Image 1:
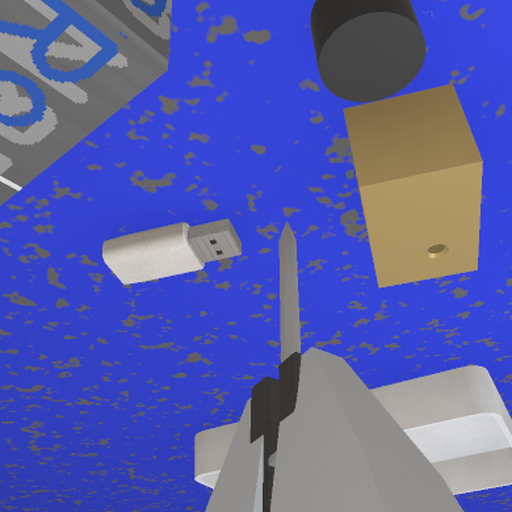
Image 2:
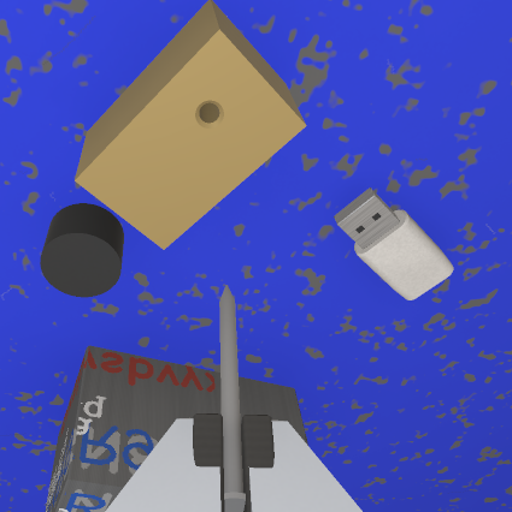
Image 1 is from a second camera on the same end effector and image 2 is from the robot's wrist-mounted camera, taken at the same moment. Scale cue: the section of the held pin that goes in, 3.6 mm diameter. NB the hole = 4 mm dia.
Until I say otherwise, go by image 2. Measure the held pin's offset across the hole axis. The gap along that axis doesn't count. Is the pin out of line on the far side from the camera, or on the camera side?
On the far side from the camera, 40 mm.
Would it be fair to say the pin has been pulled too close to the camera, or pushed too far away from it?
pushed
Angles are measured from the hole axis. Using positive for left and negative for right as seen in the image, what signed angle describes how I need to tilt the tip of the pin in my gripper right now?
5°
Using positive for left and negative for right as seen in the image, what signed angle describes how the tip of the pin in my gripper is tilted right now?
-5°
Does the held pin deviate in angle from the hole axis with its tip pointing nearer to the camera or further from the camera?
nearer
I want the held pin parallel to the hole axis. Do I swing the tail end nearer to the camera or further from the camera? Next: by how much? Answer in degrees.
6 degrees nearer
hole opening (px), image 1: [437, 251]
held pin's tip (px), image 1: [287, 223]
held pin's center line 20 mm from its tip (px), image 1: [289, 296]
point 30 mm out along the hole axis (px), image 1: [470, 366]
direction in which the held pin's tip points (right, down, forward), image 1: [0.01, -0.72, 0.70]
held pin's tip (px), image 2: [226, 285]
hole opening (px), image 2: [209, 114]
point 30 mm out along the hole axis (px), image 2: [222, 191]
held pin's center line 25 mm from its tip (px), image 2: [229, 372]
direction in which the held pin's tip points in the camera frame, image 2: [0.01, -0.72, 0.70]
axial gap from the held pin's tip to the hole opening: 0.002 m
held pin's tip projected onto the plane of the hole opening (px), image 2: [225, 279]
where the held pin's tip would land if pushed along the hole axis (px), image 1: [286, 214]
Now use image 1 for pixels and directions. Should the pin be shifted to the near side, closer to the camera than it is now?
No
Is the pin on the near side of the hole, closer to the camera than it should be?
Yes
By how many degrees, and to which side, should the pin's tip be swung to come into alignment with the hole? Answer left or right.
2 degrees, left
